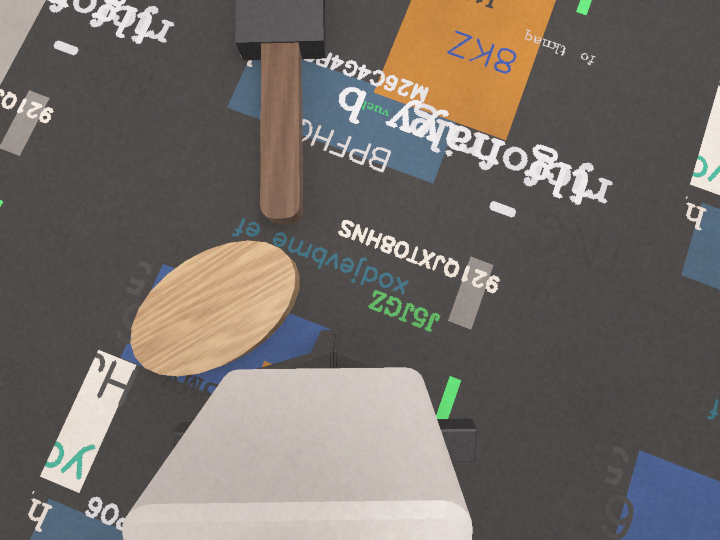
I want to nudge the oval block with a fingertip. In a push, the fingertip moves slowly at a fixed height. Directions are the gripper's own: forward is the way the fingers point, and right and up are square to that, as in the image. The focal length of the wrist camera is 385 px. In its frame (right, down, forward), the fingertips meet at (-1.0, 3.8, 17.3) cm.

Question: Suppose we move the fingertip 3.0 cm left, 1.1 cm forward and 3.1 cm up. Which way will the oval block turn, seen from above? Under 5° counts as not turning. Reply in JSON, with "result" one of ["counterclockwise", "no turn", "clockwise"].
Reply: {"result": "counterclockwise"}

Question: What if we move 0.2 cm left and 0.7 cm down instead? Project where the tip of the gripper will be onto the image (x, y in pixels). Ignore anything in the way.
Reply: (333, 369)

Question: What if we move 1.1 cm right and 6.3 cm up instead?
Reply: (359, 213)

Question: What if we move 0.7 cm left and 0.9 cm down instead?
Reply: (322, 373)
